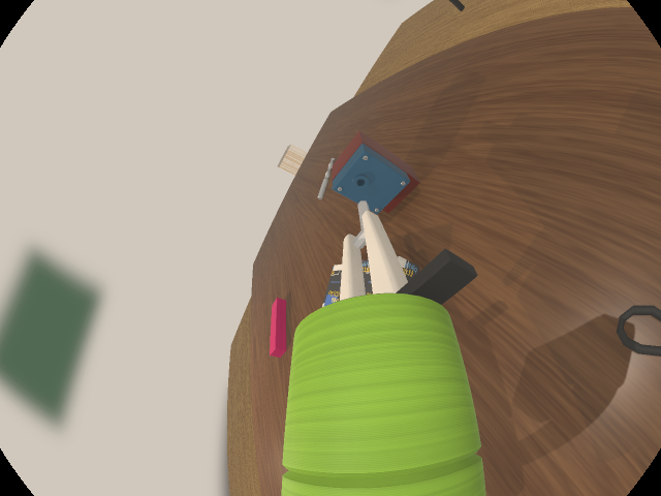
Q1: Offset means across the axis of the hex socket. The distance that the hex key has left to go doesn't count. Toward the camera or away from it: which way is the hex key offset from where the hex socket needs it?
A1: Toward
